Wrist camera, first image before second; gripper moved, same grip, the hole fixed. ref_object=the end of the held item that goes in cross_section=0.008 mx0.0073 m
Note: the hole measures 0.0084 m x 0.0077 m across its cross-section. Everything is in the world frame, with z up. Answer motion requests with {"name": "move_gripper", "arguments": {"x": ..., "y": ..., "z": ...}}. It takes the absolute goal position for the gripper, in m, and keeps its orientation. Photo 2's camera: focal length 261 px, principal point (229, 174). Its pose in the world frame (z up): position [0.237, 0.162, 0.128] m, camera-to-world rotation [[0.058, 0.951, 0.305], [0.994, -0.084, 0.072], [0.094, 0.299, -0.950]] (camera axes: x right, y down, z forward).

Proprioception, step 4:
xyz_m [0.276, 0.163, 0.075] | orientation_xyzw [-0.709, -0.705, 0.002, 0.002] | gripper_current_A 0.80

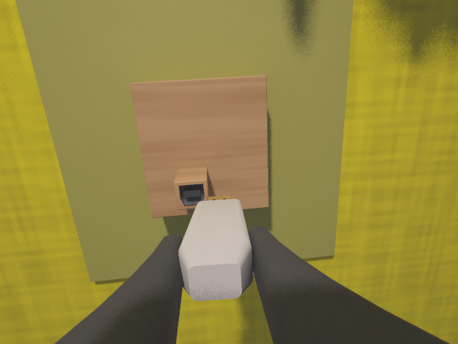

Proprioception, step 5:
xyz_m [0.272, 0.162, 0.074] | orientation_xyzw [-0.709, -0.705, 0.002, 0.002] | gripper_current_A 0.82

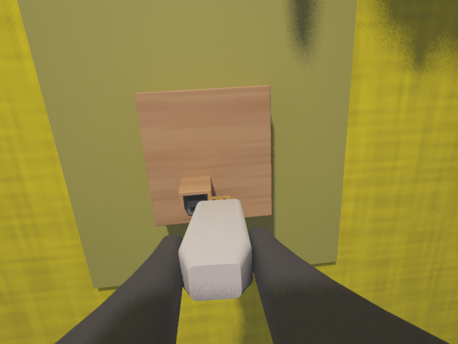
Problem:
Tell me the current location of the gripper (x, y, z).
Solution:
[0.272, 0.162, 0.074]
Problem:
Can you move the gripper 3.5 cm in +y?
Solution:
{"name": "move_gripper", "arguments": {"x": 0.272, "y": 0.197, "z": 0.074}}
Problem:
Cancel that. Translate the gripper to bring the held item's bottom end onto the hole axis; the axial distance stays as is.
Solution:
{"name": "move_gripper", "arguments": {"x": 0.271, "y": 0.153, "z": 0.074}}
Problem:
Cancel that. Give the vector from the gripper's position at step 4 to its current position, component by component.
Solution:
[-0.004, -0.001, -0.001]
